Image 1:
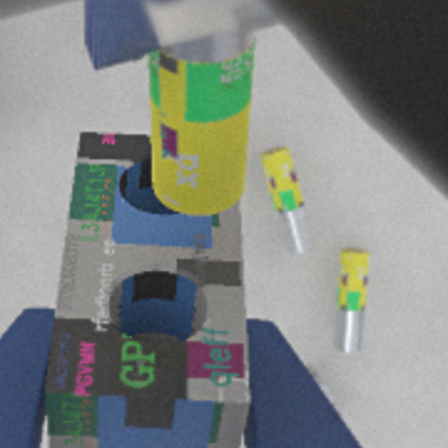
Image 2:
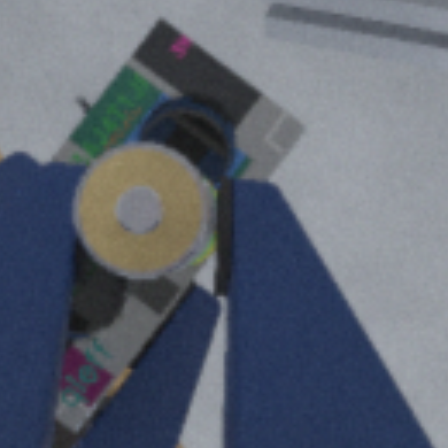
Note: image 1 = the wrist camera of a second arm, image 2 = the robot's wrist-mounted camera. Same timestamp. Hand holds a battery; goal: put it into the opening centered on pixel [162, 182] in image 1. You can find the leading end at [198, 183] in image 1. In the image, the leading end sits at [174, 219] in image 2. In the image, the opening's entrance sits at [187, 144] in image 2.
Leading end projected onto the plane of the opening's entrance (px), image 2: [173, 221]
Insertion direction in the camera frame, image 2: [0.00, 0.05, 1.00]
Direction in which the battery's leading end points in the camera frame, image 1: [0.03, 0.57, 0.82]
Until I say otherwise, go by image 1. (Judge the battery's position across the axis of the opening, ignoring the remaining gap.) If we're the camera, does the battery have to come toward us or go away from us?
away from us
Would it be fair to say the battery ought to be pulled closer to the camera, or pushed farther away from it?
pushed
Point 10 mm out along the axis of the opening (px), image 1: [166, 136]
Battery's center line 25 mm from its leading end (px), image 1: [201, 53]
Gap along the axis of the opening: 9.2 mm
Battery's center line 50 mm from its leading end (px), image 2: [140, 210]
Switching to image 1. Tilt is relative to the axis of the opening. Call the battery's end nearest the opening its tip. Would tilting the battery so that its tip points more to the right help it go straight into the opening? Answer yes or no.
no
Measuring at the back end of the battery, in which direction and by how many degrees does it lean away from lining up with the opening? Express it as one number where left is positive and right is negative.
+4°
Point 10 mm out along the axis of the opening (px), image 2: [190, 137]
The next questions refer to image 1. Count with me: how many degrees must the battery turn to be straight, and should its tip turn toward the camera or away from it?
5 degrees, toward the camera.
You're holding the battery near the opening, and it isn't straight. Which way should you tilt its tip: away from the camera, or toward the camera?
toward
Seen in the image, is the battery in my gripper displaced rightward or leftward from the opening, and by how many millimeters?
Rightward, 5.8 mm
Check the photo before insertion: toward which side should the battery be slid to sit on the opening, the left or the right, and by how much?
The left, 5.8 mm
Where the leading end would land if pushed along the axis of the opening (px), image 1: [194, 227]
